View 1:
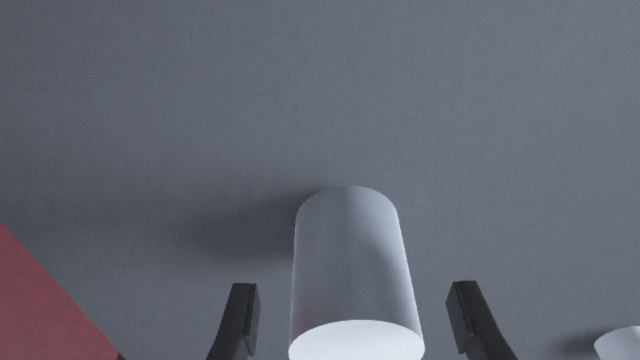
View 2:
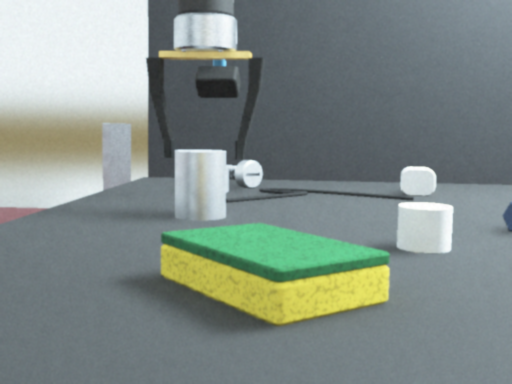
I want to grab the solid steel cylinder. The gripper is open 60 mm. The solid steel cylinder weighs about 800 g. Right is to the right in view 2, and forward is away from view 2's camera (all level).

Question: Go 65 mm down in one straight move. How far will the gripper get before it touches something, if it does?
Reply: About 53 mm
